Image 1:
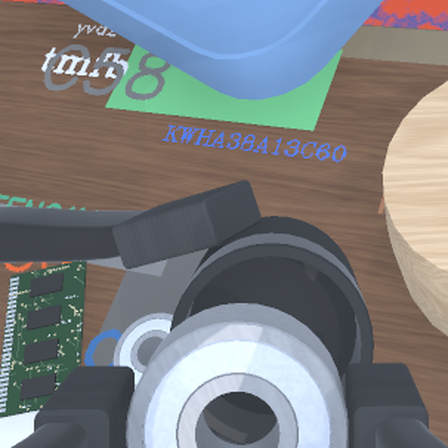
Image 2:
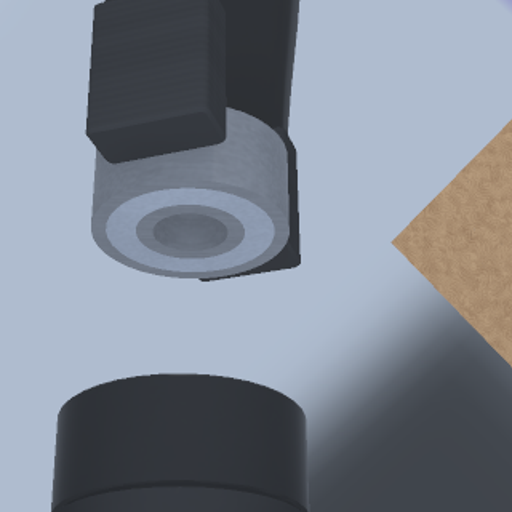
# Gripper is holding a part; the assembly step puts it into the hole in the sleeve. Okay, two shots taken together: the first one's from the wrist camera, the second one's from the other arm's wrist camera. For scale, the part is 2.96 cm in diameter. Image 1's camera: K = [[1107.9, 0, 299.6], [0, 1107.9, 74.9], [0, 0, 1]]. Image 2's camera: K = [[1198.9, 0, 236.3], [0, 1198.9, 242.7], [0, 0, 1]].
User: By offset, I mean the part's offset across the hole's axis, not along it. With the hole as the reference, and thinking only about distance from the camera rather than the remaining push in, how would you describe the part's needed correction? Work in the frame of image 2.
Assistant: Further from the camera

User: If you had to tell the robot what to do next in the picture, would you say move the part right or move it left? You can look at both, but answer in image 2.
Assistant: I'd say move it left.

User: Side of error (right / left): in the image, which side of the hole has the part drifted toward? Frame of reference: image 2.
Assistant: Right

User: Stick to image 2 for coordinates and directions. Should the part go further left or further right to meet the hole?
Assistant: left
